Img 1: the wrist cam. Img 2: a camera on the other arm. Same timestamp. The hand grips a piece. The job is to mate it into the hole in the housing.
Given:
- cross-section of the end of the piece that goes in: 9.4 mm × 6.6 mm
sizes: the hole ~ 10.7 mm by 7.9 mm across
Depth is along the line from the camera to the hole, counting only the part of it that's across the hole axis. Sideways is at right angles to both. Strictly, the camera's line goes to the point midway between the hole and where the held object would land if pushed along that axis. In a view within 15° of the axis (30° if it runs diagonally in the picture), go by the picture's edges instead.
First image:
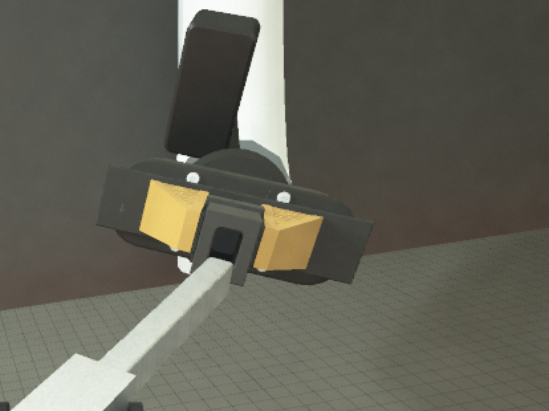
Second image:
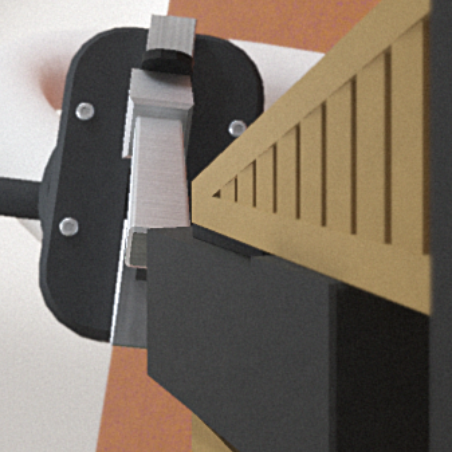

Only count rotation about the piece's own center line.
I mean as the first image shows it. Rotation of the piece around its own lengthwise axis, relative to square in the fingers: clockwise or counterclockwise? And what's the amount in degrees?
1° clockwise

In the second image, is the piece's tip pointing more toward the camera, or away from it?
toward

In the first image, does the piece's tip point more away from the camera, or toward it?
away
